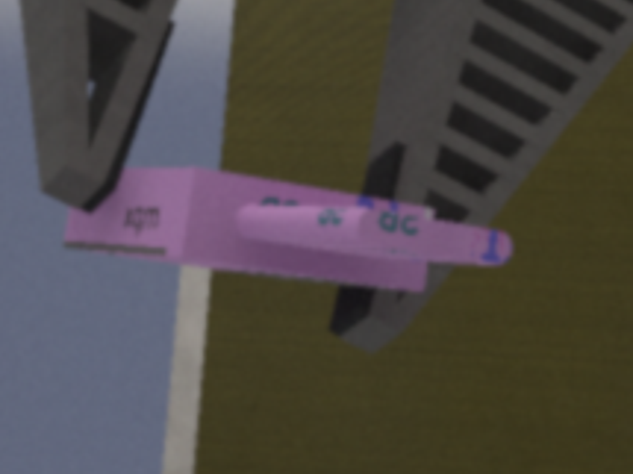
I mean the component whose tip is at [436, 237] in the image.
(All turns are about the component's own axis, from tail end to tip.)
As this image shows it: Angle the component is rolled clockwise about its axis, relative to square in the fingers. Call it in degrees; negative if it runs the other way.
-18

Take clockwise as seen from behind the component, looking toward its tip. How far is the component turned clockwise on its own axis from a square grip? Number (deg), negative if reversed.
18

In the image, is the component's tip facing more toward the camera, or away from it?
Toward

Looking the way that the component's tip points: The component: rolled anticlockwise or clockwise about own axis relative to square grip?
Clockwise
